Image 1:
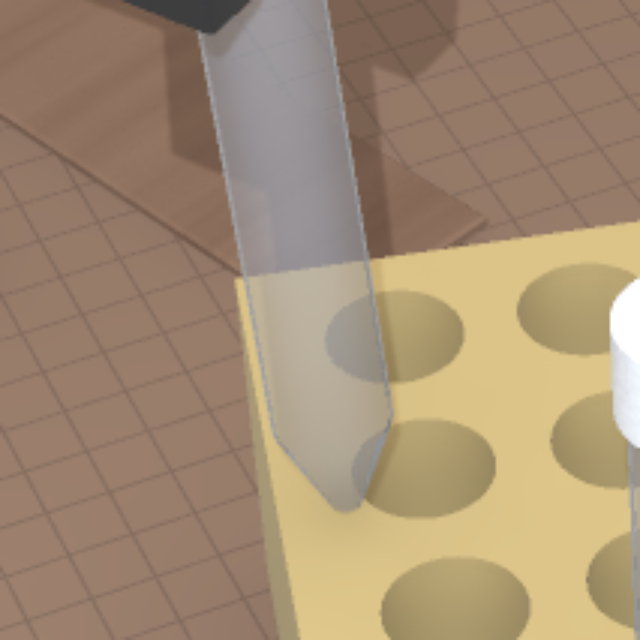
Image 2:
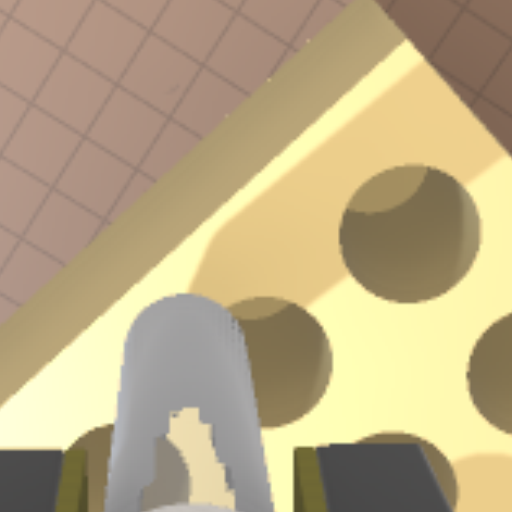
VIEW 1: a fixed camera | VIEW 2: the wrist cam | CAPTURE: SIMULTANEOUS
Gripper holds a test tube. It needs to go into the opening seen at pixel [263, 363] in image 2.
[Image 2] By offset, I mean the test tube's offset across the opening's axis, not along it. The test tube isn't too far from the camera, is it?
No, it isn't.

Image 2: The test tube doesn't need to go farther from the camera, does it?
Yes, it does.

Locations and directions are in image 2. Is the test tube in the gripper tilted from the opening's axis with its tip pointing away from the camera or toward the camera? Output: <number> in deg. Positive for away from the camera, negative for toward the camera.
5
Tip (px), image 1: [346, 502]
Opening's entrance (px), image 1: [424, 468]
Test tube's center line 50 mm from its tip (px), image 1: [286, 157]
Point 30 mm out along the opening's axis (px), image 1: [408, 273]
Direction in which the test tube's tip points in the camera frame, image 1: [0.11, 0.80, 0.60]
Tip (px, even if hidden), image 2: [184, 330]
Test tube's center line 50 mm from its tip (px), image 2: [187, 442]
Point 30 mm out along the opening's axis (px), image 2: [275, 450]
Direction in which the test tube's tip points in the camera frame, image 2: [-0.02, -0.25, 0.97]
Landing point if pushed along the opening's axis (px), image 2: [184, 330]
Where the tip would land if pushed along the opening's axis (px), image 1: [346, 504]
